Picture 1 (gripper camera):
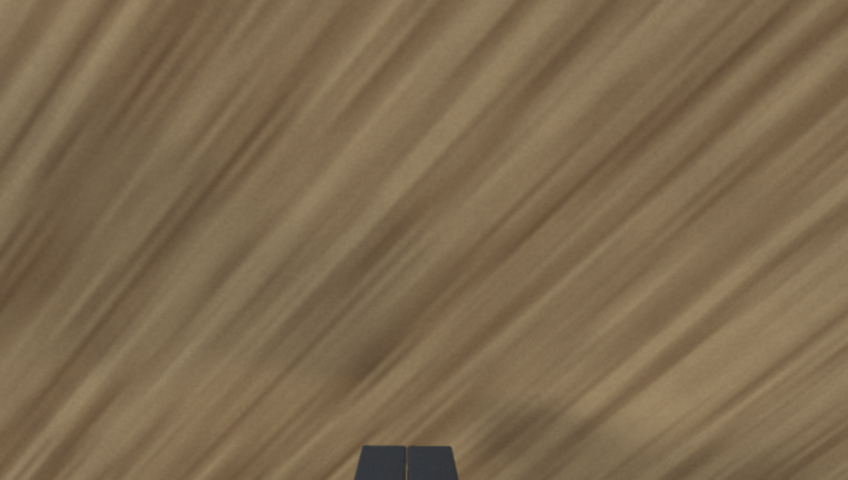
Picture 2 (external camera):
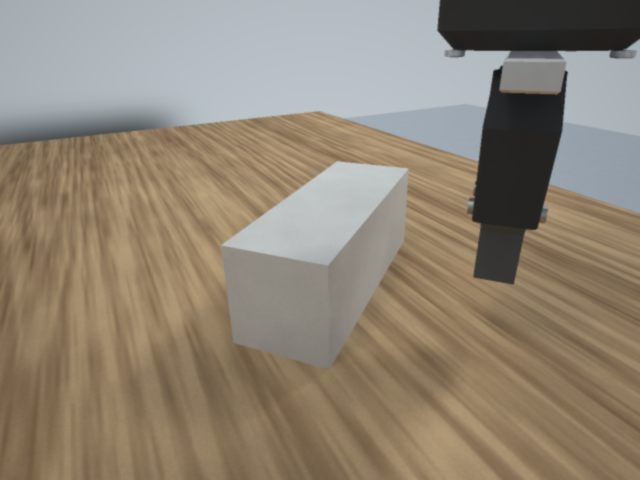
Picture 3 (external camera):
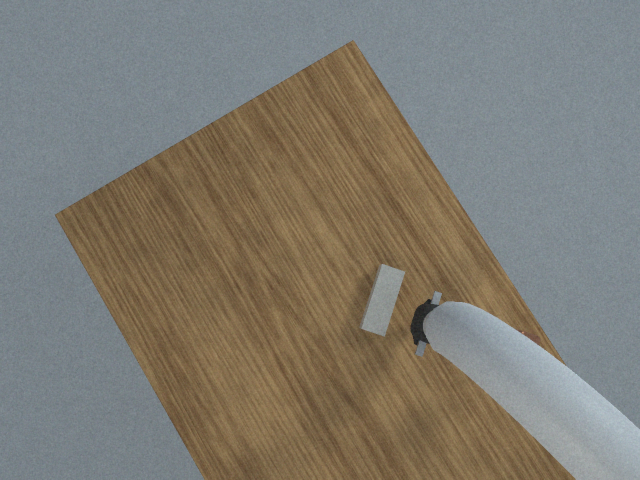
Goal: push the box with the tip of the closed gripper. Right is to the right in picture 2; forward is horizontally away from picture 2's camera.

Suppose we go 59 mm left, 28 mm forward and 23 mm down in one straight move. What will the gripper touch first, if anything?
The box
